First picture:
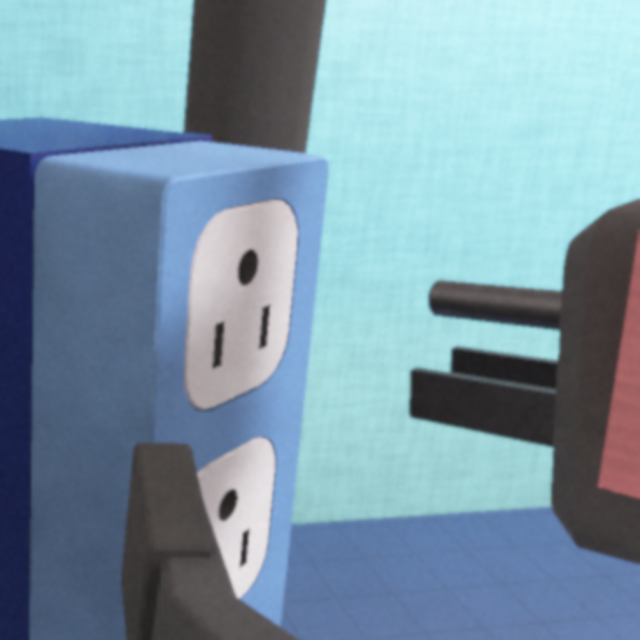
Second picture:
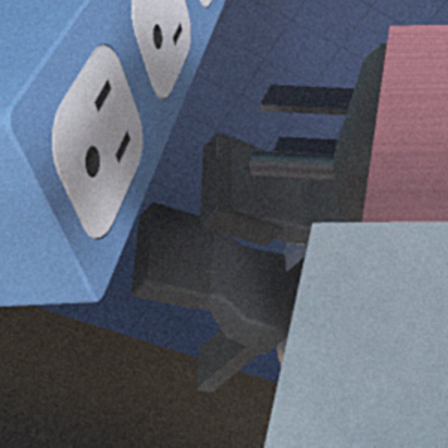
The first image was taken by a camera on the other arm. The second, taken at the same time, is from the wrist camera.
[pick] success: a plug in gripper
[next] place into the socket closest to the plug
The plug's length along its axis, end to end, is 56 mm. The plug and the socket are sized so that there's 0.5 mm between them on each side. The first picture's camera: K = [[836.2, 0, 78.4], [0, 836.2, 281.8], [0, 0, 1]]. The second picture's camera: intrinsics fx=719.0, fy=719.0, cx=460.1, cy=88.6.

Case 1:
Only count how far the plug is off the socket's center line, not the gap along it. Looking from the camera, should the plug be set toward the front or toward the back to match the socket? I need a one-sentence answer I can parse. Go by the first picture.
It should be set toward the back.

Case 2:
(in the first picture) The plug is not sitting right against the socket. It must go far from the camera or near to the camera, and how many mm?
Far from the camera, by 1.0 mm.

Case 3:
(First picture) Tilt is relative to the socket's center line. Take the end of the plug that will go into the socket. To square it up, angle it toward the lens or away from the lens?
Toward the lens

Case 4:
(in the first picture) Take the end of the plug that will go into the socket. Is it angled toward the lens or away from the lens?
Away from the lens

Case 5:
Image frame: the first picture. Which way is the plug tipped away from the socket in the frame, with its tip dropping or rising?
dropping
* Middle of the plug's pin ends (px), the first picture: [432, 341]
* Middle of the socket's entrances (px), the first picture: [244, 304]
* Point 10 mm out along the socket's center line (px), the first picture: [303, 319]
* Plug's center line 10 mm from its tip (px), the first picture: [515, 353]
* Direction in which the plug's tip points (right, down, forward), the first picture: [-0.70, -0.09, 0.70]
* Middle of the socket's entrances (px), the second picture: [104, 139]
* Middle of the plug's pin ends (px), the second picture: [261, 141]
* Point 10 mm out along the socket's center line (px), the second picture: [159, 137]
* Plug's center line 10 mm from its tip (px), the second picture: [314, 144]
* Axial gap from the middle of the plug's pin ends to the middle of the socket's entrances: 28.9 mm
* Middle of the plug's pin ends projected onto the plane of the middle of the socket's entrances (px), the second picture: [101, 147]
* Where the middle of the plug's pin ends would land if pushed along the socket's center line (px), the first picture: [244, 293]
